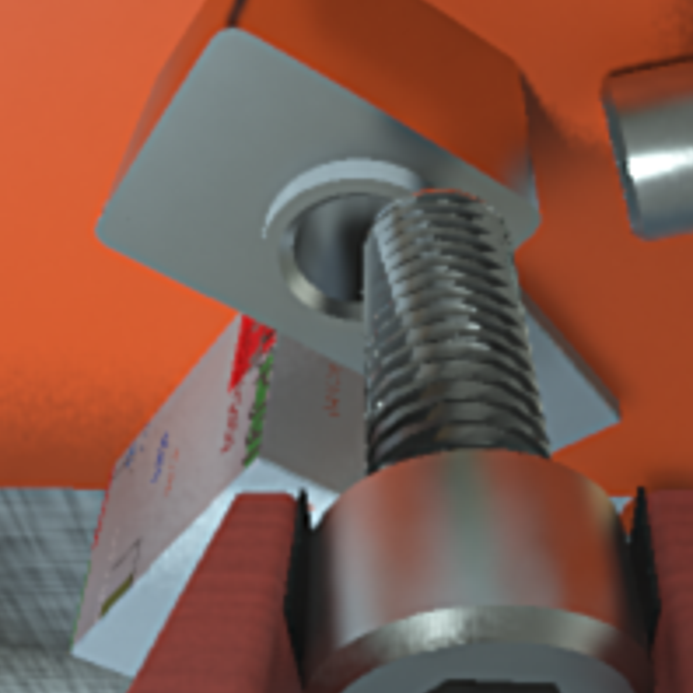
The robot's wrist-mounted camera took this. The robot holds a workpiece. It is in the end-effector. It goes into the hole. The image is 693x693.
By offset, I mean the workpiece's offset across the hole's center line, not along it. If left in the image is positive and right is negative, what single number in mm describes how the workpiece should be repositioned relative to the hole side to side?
+11 mm
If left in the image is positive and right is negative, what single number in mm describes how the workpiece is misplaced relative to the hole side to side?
-11 mm
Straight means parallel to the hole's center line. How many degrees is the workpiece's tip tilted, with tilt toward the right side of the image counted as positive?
-3°
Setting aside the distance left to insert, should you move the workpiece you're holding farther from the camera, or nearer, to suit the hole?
Farther
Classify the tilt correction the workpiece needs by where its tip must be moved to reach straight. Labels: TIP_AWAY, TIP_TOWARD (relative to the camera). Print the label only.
TIP_TOWARD
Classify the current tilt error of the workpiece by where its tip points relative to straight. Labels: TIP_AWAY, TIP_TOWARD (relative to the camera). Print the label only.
TIP_AWAY
